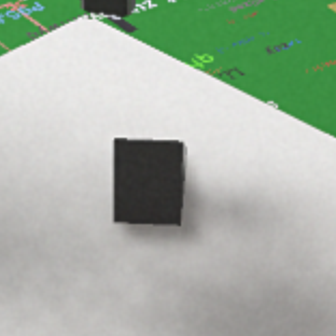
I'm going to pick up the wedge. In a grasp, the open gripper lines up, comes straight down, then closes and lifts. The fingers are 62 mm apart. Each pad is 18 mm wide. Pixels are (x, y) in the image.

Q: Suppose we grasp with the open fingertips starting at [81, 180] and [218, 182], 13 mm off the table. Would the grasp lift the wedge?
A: Yes.
